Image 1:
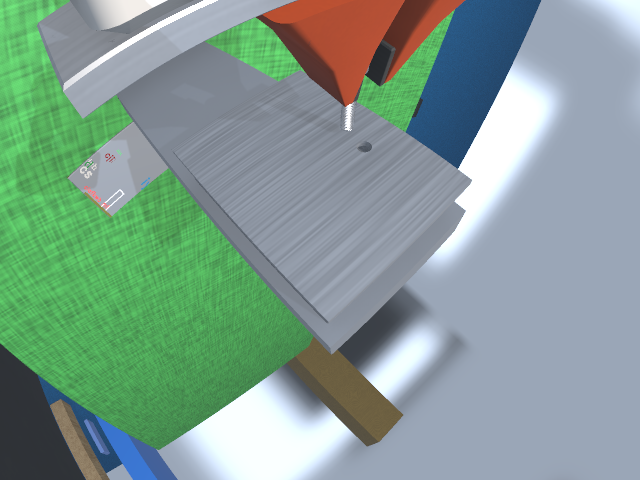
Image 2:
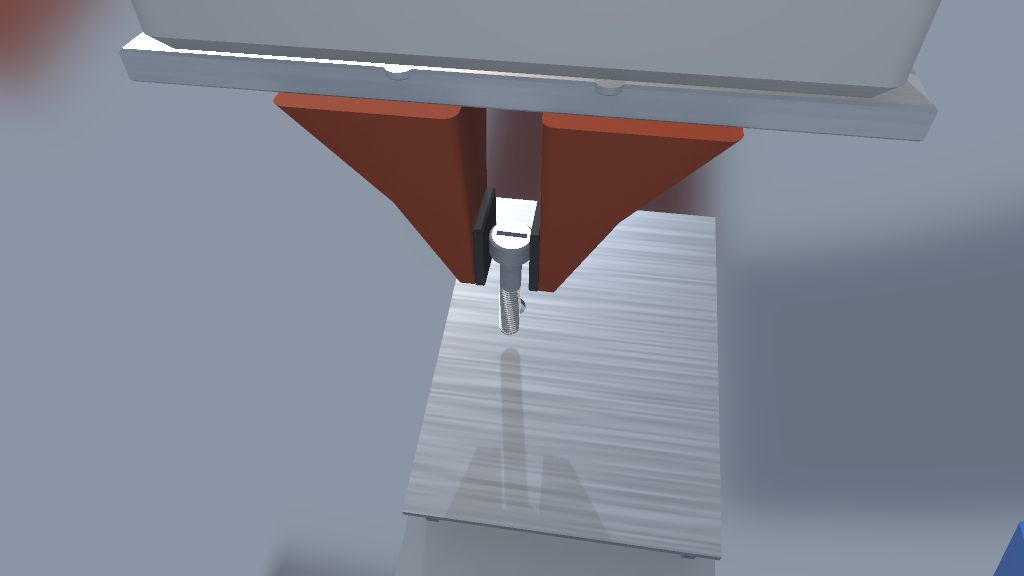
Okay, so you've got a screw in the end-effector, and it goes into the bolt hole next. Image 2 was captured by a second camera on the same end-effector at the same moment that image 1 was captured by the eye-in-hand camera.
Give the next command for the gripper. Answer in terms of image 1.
Tilt the screw's tail end 3.9° left and 6.3° farther from the camera, pivoting on its tip. Move the screw 6.4 mm right and 5.9 mm closer to the camera. Then guide it straight in.

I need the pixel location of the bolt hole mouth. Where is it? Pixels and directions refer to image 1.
[364, 146]

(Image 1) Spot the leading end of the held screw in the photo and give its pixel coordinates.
[346, 126]

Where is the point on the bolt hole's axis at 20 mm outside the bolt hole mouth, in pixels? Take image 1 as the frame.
[366, 102]

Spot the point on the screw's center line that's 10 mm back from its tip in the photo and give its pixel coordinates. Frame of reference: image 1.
[348, 107]

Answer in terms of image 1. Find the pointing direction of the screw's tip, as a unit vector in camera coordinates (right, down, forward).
[0.00, 0.36, 0.93]

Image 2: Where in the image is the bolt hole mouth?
[515, 306]

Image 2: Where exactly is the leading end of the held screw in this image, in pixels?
[509, 327]

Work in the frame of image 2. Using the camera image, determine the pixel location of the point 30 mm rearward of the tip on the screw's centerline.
[511, 242]

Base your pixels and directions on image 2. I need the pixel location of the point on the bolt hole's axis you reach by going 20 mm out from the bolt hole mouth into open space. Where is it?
[512, 260]

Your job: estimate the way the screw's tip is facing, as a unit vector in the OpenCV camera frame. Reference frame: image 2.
[-0.02, 0.65, 0.76]

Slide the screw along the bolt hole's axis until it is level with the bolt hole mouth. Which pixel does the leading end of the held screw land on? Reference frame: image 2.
[509, 335]

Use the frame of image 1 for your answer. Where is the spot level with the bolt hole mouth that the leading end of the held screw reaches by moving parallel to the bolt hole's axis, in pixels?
[346, 134]

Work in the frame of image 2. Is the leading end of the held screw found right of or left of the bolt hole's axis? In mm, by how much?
left, 1.8 mm

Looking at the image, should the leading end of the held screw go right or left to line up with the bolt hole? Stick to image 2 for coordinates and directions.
right
